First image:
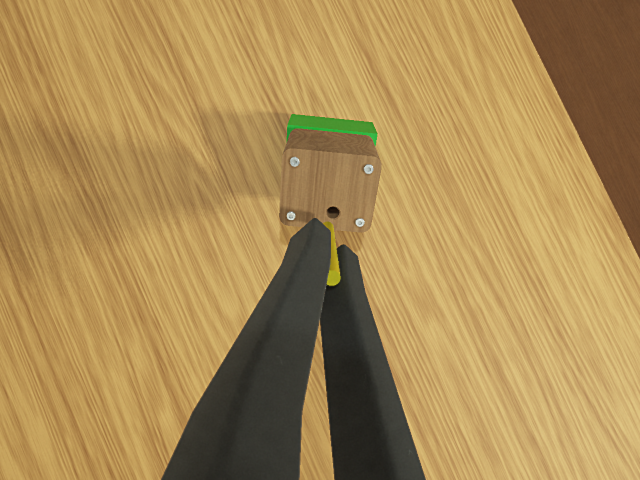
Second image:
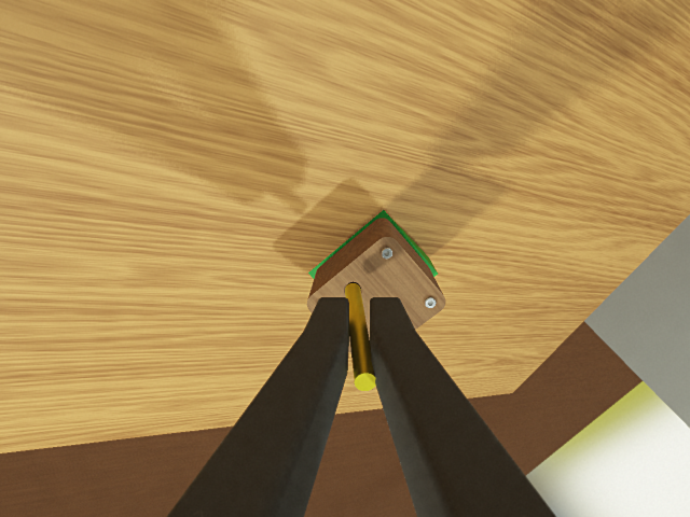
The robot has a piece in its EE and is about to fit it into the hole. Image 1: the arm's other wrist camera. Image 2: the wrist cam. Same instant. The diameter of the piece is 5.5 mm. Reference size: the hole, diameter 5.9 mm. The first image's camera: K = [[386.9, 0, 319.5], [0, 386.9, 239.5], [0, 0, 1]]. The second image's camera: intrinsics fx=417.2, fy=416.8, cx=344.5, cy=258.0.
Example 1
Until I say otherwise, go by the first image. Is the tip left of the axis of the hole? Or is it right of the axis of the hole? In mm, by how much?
2.5 mm left
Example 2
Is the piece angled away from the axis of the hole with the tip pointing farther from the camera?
yes
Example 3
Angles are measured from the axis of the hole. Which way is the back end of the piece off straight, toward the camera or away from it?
Toward the camera, by 8°.
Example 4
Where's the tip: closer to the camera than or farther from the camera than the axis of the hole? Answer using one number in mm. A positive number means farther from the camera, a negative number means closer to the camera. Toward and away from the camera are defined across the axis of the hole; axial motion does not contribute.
2.4
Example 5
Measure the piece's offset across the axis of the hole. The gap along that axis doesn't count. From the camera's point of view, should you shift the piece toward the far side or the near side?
The near side
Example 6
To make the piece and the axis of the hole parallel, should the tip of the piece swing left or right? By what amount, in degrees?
2° right
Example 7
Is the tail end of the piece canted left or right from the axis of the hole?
right
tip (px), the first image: [327, 227]
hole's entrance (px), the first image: [332, 213]
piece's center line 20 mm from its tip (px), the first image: [328, 244]
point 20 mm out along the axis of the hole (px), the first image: [333, 234]
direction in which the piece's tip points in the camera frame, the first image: [-0.01, -0.37, 0.93]
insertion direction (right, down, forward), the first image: [0.02, -0.49, 0.87]
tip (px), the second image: [352, 290]
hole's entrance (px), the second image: [353, 289]
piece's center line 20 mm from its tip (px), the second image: [356, 320]
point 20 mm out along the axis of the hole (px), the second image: [352, 311]
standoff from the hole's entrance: 9.3 mm
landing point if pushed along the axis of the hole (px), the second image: [352, 281]
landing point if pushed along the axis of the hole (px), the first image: [327, 218]
